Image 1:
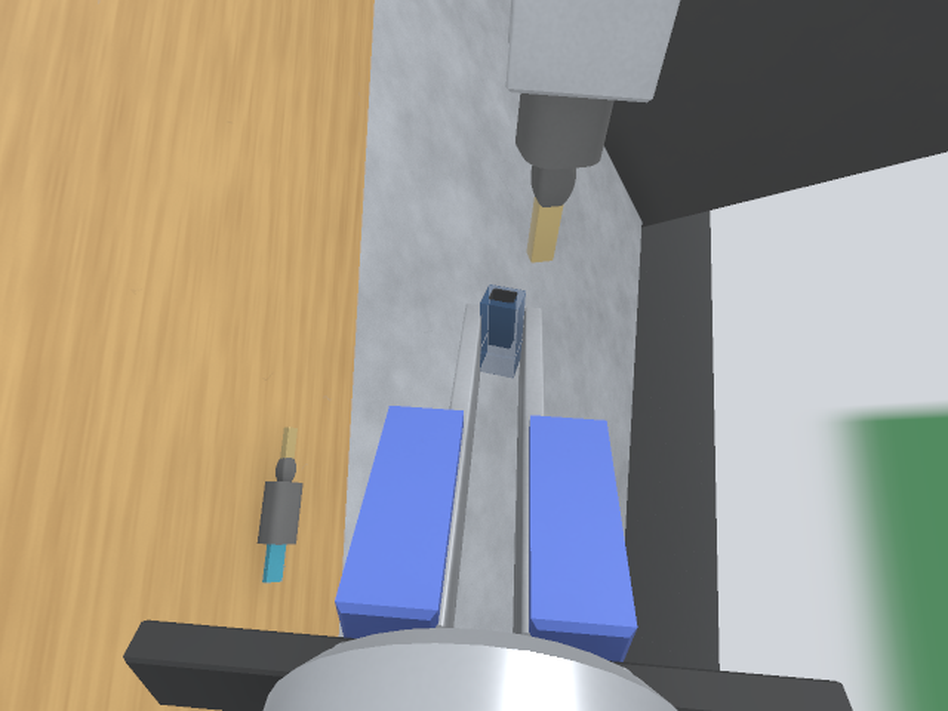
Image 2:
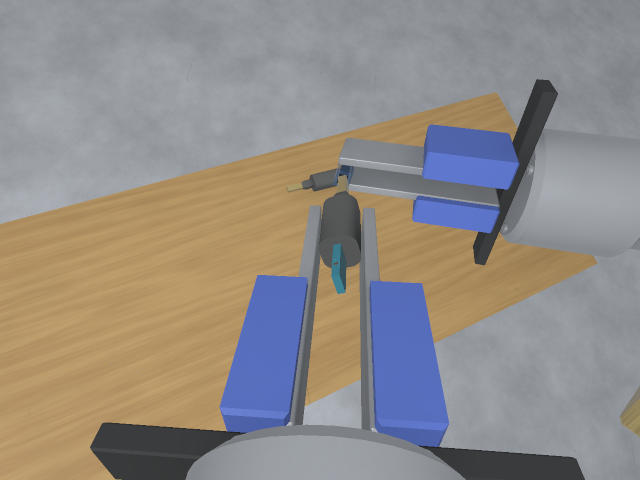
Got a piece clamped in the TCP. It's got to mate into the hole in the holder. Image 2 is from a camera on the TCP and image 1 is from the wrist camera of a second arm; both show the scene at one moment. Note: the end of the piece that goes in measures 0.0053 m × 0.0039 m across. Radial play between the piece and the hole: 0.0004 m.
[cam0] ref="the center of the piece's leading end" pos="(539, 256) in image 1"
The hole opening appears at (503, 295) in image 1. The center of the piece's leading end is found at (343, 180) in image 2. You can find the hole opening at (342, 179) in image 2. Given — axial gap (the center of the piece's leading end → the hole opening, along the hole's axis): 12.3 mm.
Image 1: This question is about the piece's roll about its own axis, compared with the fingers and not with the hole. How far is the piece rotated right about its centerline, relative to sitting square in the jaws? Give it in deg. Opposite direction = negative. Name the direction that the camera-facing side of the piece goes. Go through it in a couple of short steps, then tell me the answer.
Across its tip, its midline runs from (528, 257) to (550, 255)
Square in the fingers, that would run from (527, 255) to (551, 257)
So it's rolled about 16° right
Final answer: +16
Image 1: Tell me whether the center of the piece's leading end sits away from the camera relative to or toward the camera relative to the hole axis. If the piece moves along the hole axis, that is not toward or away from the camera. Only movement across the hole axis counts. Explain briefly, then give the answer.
Image 1: tip at (539, 256), hole at (503, 295)
Image 2: tip at (343, 180), hole at (342, 179)
Let g be the gap along the axis, d the offset away from image 1's camera, and s the offset to the right in image 1
s ≈ 7.8 mm
In image 1 it looks 9.1 mm out along the axis: 0.81 g + 0.58 d - 0.02 s = 9.1
In image 2 it looks 0.4 mm across the axis (right is positive): -0.99 d - 0.11 s = 0.4
Solving: g = 12.3 mm, d = -1.3 mm
Final answer: toward
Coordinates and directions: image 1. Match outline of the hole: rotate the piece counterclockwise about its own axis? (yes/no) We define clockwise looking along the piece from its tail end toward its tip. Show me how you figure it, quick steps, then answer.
Across its tip, its midline runs from (528, 257) to (550, 255)
Matched to the hole, that would run from (528, 254) to (550, 259)
So it's rolled about 30° counterclockwise
Final answer: no
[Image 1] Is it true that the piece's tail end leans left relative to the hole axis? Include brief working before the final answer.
Tip at (539, 256)
30 mm back along its center line: (561, 128)
If it were straight, that would be at (552, 121)
The difference has a component of 8.8 px right
At about 5.3 px/mm, that's 8.8 / 5.3 = 1.7 mm
Its tail end leans asin(1.7 / 30) = 3° that way, so its tip points left
Final answer: no
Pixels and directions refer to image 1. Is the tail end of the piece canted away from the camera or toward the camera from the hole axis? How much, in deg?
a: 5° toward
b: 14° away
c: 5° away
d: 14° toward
a
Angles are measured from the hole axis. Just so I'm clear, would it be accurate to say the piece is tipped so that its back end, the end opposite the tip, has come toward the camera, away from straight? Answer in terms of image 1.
Yes
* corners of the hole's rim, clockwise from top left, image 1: (493, 288), (517, 292), (513, 303), (488, 298)
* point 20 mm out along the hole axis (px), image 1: (506, 221)
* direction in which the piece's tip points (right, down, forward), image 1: [-0.05, 0.68, 0.73]
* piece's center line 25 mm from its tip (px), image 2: (342, 209)
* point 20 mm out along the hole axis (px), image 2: (337, 202)
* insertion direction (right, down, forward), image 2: [0.17, -0.65, 0.74]
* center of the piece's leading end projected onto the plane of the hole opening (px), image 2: (346, 167)
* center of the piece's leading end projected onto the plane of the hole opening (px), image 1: (535, 300)
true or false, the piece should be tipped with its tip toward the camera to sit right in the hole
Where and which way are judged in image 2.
true
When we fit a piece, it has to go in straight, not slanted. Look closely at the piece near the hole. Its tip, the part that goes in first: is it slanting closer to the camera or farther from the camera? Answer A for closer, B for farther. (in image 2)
B
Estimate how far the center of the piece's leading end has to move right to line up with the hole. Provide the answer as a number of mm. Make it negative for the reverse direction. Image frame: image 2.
-0.4
